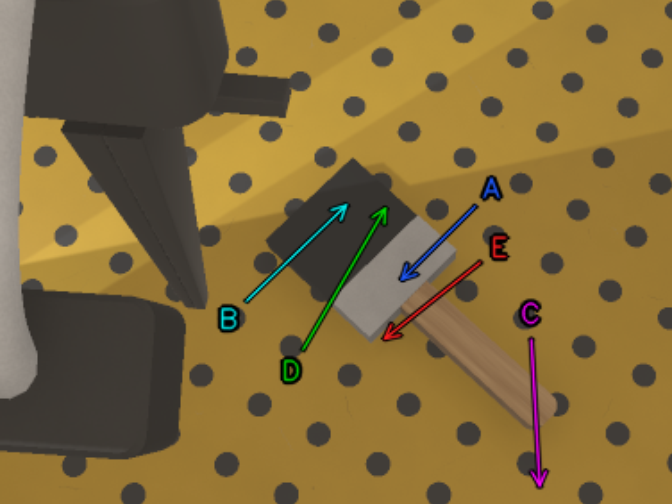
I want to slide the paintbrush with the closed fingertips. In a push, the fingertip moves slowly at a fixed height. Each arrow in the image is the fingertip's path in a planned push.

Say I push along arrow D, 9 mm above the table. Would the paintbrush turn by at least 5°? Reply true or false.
true
